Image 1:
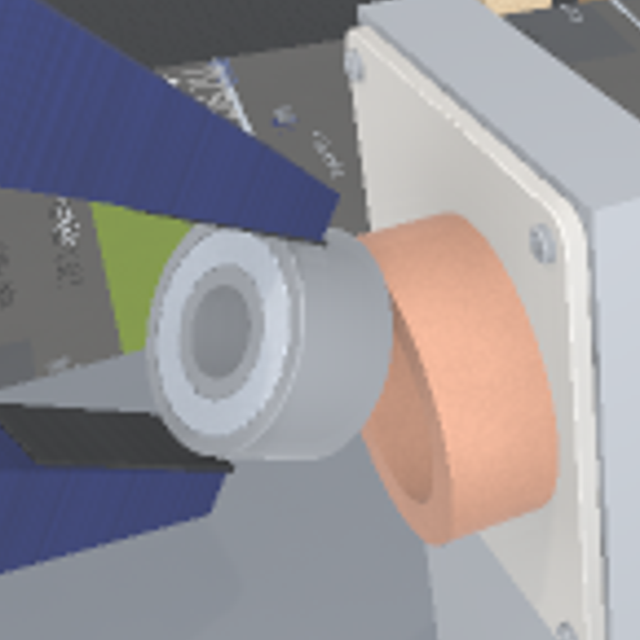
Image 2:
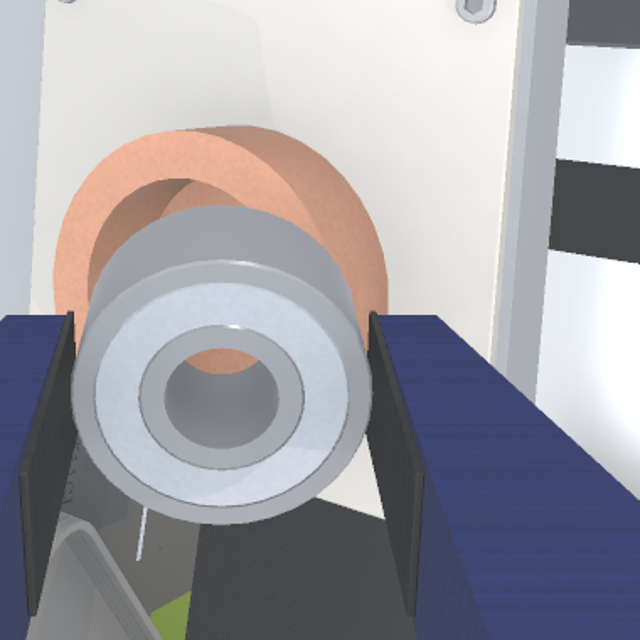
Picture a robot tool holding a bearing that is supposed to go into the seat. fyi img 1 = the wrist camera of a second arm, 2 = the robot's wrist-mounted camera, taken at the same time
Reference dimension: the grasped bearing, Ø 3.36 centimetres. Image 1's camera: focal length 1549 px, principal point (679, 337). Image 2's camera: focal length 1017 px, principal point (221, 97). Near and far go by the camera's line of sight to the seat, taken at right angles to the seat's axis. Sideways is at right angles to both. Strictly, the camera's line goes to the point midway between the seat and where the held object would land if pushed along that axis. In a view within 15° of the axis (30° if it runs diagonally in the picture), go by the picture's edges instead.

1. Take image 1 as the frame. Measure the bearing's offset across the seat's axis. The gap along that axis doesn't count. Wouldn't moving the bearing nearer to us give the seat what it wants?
No
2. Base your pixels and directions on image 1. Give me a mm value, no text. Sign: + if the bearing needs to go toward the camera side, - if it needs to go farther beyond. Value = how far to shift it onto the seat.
-6.4
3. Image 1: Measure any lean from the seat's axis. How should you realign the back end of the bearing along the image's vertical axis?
Tilt it down
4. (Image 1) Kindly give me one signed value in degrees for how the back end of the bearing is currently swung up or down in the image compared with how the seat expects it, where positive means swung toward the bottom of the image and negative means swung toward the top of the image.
-17.8°
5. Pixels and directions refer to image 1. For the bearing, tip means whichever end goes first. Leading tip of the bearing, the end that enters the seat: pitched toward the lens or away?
Away
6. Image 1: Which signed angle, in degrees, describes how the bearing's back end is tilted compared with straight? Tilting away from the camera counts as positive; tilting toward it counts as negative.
-30.3°
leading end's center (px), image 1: (311, 343)
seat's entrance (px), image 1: (386, 394)
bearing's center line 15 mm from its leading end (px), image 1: (222, 332)
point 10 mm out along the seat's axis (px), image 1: (322, 415)
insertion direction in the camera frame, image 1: [0.86, -0.29, 0.42]
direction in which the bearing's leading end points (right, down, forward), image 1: [0.60, 0.10, 0.80]
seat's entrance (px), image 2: (183, 301)
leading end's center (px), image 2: (221, 329)
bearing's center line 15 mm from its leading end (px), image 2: (221, 397)
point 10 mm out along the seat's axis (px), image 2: (141, 315)
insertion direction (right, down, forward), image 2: [0.52, -0.02, 0.85]
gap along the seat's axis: 9.7 mm
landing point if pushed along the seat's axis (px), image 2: (259, 313)
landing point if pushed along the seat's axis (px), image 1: (375, 323)
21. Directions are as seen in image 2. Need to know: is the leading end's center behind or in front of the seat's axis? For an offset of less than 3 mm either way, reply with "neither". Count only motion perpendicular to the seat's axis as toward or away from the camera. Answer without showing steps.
in front
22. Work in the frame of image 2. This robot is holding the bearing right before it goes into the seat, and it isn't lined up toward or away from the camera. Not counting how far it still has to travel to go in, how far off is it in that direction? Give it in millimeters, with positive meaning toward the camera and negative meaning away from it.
+11.1 mm
